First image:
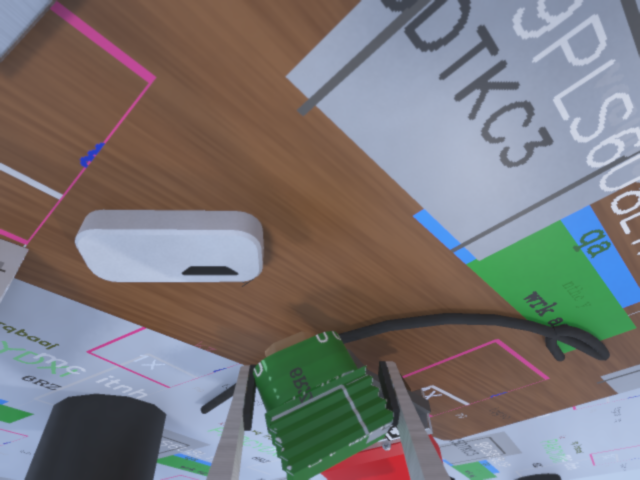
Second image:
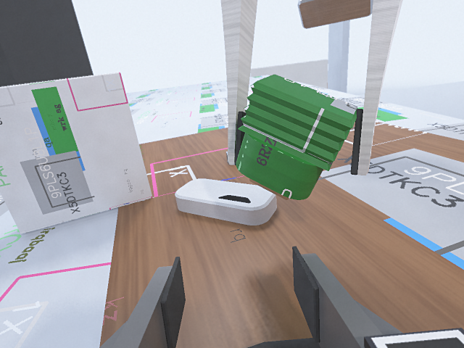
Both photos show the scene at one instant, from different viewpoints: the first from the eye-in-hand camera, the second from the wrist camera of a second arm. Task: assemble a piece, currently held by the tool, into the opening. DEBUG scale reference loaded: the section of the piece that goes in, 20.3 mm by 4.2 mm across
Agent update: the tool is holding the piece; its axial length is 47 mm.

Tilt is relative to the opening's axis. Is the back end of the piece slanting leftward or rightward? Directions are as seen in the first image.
It slants rightward.
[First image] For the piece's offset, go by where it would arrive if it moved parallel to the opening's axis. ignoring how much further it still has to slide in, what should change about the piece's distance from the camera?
make it closer
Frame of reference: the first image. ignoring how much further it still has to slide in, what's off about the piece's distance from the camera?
it's too far
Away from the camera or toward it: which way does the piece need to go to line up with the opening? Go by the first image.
toward
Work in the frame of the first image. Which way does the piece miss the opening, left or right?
right
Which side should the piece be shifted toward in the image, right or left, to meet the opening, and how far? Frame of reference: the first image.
Left, 32.7 mm
